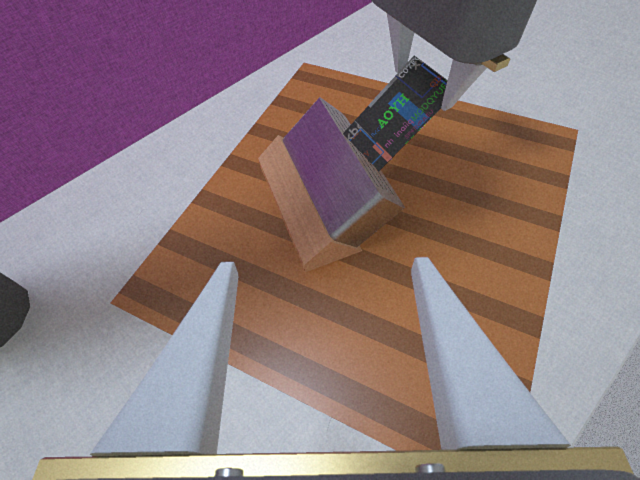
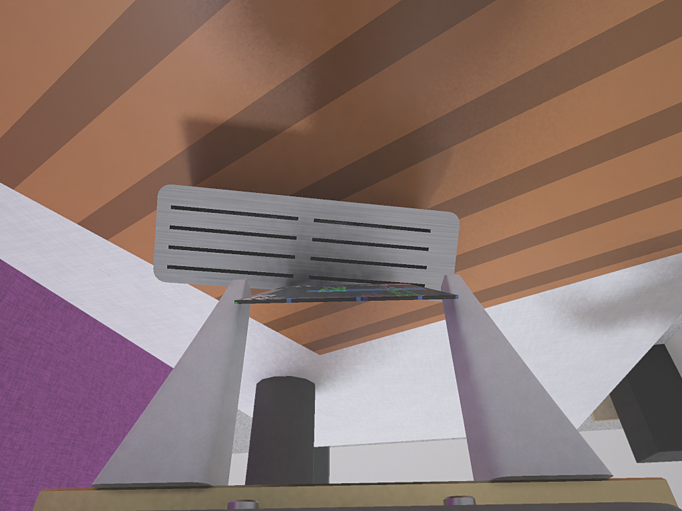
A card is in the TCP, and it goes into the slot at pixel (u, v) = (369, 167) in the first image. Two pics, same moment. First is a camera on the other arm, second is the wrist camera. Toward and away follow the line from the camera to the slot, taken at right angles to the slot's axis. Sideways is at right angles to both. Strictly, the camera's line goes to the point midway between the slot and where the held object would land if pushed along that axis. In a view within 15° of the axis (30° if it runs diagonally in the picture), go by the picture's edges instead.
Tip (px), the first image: (360, 151)
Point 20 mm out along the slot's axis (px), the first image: (386, 151)
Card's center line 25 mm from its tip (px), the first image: (381, 129)
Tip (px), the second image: (345, 285)
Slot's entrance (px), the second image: (369, 263)
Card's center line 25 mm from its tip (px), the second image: (345, 288)
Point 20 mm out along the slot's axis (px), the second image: (378, 267)
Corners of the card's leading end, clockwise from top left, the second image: (289, 285), (402, 283), (402, 285), (289, 287)
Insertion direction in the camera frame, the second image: [-0.12, -0.08, 0.99]
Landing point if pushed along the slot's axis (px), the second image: (344, 284)
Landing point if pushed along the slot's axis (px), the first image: (357, 154)

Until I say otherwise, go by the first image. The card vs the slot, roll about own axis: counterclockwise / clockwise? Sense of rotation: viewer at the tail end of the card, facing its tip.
Counterclockwise

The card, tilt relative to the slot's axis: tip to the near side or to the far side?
Near side

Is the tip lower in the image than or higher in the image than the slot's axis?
Higher

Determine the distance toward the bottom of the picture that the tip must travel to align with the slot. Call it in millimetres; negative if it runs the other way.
15.0

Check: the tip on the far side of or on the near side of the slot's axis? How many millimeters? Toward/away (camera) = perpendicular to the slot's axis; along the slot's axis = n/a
Near side, 1.6 mm

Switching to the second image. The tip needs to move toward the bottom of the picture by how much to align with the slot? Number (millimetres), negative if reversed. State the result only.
-9.6

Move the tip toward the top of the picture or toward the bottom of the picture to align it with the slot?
Up
